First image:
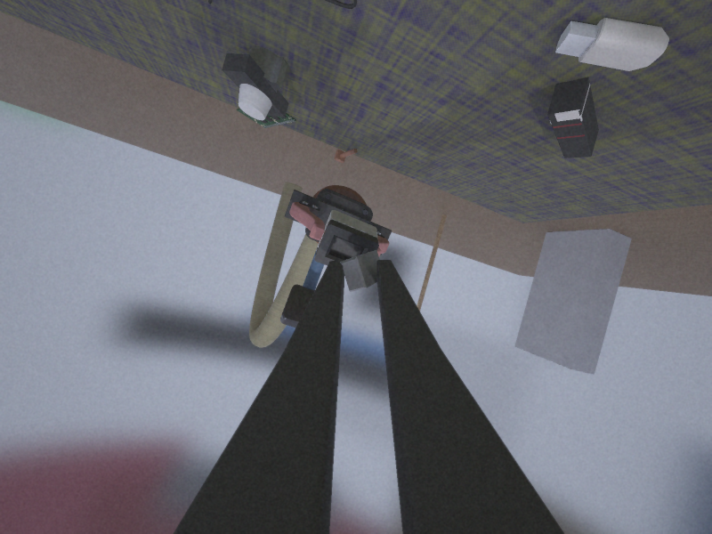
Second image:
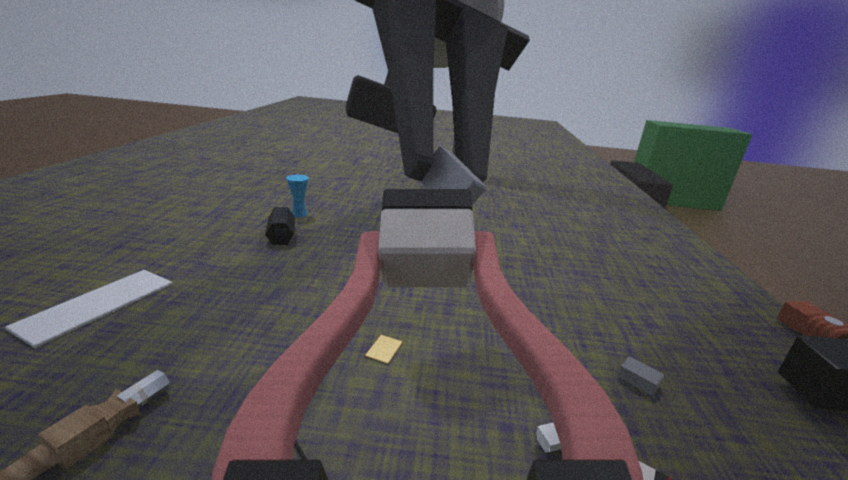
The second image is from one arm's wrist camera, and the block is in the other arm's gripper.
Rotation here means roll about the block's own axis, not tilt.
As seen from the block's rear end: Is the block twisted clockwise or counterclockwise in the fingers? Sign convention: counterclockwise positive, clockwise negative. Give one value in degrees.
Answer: 18
